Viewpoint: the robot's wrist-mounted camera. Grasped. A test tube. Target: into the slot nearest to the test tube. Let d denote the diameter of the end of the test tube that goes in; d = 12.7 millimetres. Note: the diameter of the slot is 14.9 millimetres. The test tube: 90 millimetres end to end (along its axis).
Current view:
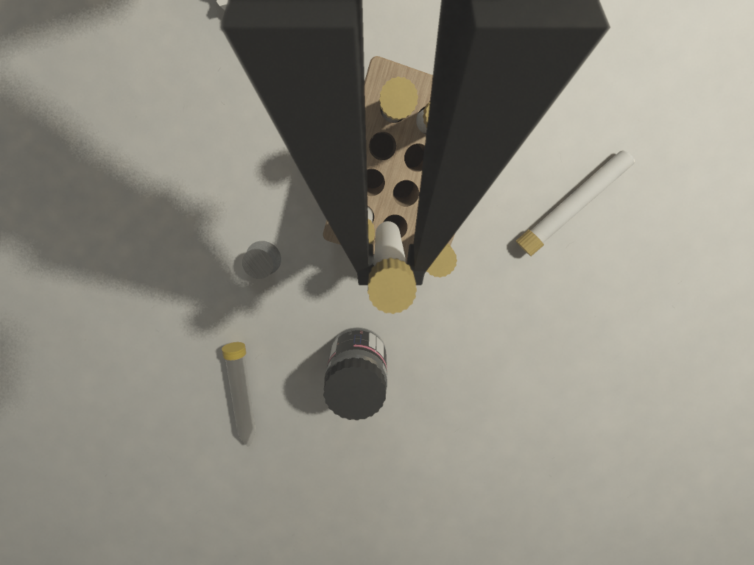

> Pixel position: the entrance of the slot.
[394, 227]
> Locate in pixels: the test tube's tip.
[387, 233]
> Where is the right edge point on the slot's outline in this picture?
[407, 227]
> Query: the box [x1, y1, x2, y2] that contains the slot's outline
[381, 214, 407, 239]
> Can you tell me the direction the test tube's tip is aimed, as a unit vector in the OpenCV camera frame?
[0.01, -0.32, 0.95]
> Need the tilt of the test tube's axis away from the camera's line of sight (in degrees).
12
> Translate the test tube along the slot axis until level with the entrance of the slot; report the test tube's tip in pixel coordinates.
[386, 226]
